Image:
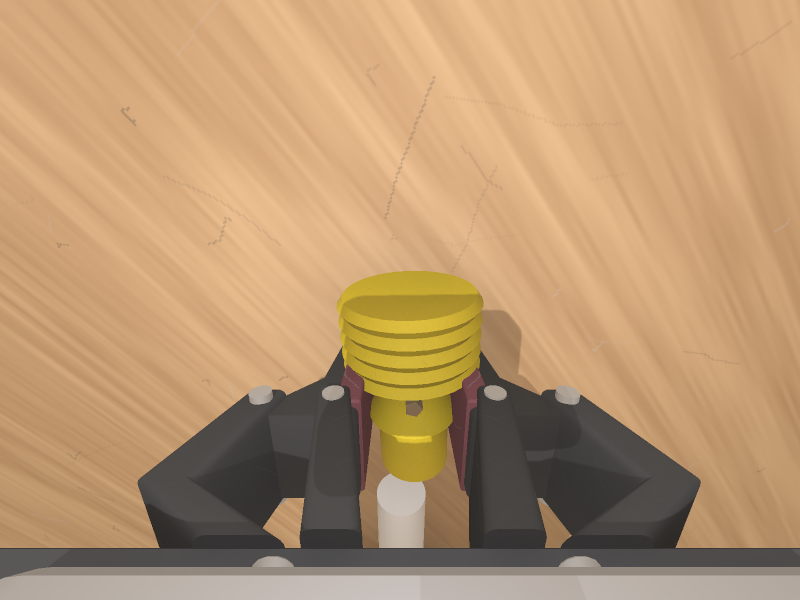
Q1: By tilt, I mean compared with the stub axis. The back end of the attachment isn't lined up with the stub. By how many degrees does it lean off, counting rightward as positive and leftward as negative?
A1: -2°
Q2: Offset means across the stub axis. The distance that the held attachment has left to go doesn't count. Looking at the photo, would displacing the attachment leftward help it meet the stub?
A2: Yes
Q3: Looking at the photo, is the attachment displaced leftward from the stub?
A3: No
